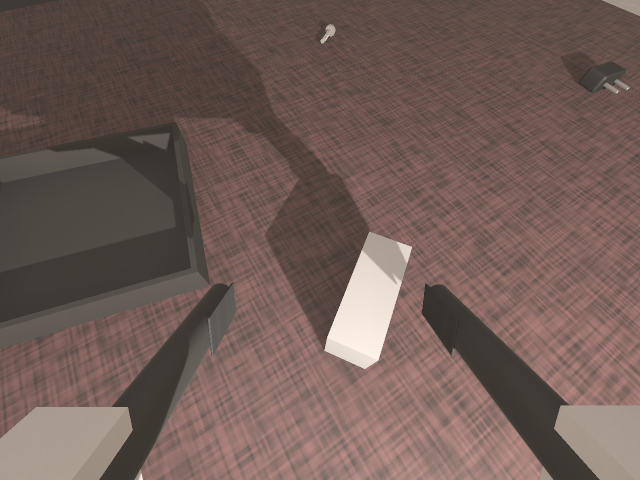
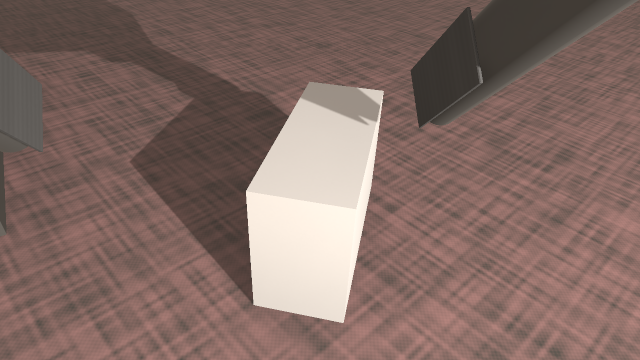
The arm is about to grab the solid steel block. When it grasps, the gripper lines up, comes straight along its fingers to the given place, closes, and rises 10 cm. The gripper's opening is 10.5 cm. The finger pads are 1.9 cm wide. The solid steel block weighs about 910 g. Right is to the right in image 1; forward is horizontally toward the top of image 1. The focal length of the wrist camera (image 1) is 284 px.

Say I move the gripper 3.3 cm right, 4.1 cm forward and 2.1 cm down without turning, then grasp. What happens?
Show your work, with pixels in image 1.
Open fingertips: [299, 249] and [450, 250]
Their height above the table: 4.4 cm
Way in: clear.
The fingers overlap it by 1.5 cm from their tips.
Width at the pads: 3.9 cm
Once gripped, the pads press on it about 15° from head-on.
Weight: about 910 g
Center of mass: [367, 300]
That's more twist than the pads can resist.
Answer: It swings in the fingers, since they grip too far from its center of mass.
